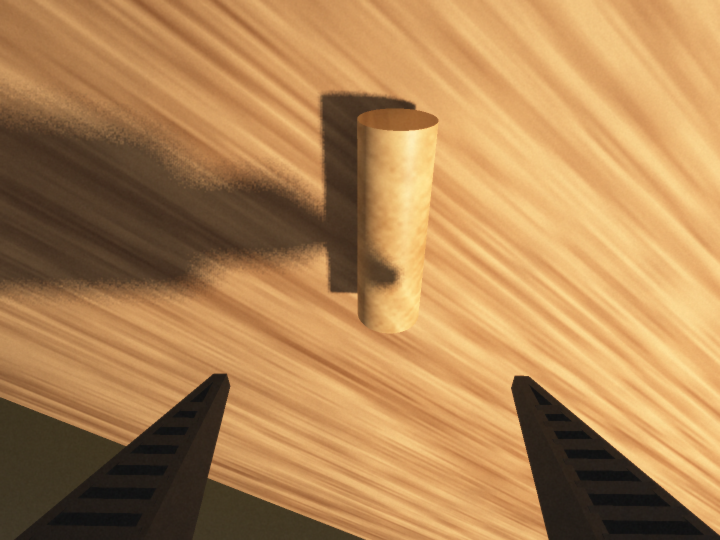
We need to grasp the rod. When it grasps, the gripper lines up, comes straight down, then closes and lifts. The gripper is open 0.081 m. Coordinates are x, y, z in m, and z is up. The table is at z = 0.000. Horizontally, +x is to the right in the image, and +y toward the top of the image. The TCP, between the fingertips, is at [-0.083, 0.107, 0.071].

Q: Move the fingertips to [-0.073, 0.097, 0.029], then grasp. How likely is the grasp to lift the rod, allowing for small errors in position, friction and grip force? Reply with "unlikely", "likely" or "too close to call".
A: unlikely

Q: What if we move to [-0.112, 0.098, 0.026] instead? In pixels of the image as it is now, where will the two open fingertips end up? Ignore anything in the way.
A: [190, 304] and [399, 304]

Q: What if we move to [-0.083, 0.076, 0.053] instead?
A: [256, 400] and [481, 402]
